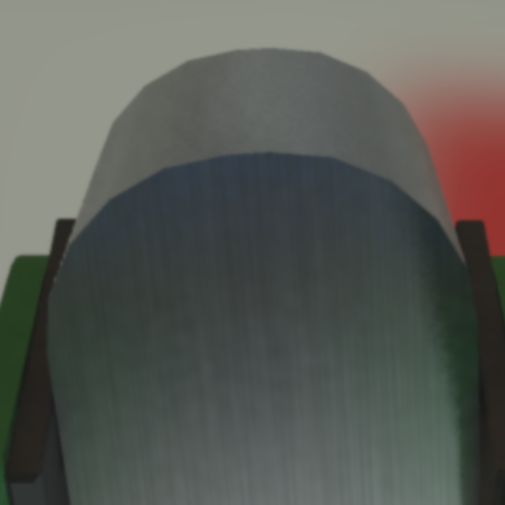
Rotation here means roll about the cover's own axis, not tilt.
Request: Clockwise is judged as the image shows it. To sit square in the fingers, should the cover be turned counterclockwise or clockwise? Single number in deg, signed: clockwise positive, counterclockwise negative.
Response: 4

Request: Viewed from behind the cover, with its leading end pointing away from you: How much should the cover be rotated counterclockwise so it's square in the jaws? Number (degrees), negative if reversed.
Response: -4

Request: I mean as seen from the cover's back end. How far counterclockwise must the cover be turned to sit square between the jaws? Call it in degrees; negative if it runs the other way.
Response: -4

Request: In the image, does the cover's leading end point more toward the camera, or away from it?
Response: away

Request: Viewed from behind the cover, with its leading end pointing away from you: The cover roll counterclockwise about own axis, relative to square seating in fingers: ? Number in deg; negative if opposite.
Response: 4
